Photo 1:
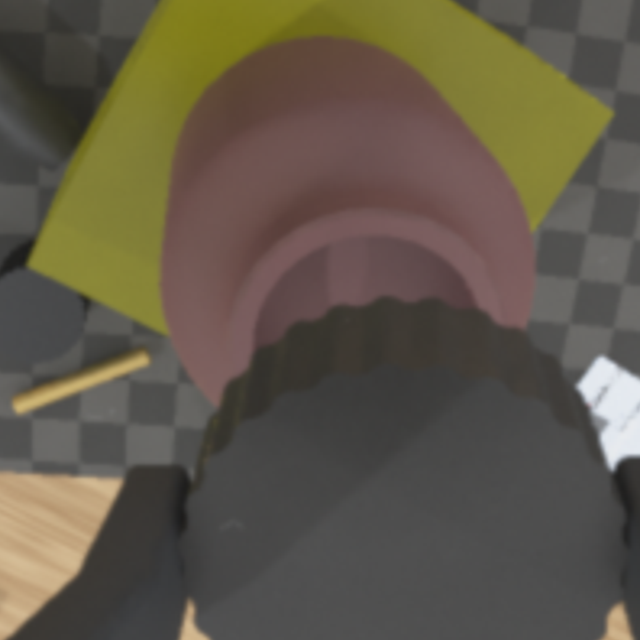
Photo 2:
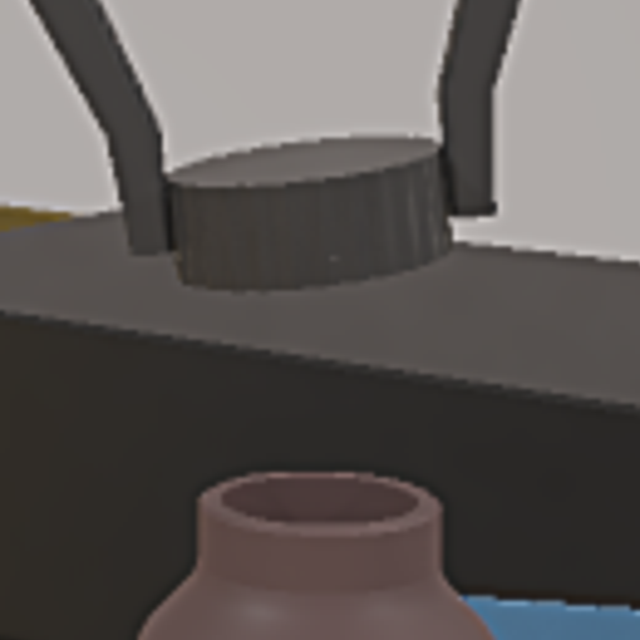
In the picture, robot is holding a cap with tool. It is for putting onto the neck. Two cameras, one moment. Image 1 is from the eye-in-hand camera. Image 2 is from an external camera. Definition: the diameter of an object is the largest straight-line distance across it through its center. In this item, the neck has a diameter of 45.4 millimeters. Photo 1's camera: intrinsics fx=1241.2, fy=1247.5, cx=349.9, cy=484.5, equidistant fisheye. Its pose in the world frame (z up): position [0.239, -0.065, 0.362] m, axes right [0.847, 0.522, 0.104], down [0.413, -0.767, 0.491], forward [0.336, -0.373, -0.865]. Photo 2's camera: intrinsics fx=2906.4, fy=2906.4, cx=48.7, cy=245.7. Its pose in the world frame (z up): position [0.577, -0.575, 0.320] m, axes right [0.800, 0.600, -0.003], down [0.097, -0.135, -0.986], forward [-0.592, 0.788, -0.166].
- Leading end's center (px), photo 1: (401, 486)
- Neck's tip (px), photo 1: (369, 346)
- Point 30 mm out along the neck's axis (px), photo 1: (395, 432)
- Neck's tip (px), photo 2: (319, 499)
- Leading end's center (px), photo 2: (315, 261)
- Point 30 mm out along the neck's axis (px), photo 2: (321, 343)
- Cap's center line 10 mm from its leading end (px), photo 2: (309, 209)
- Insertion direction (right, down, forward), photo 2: [0.00, 0.99, 0.17]
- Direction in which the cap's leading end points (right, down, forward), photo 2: [0.13, 0.98, 0.16]
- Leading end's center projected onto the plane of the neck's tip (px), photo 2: (312, 499)
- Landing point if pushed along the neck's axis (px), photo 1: (361, 345)
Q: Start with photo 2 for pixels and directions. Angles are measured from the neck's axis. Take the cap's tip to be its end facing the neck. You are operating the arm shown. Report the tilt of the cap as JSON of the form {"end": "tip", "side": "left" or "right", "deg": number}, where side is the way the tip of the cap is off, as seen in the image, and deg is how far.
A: {"end": "tip", "side": "right", "deg": 7}
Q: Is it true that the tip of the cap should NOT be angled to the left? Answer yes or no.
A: no
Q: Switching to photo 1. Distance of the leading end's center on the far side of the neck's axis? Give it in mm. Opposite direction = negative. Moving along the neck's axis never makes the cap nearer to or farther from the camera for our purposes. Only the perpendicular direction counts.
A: -0.6
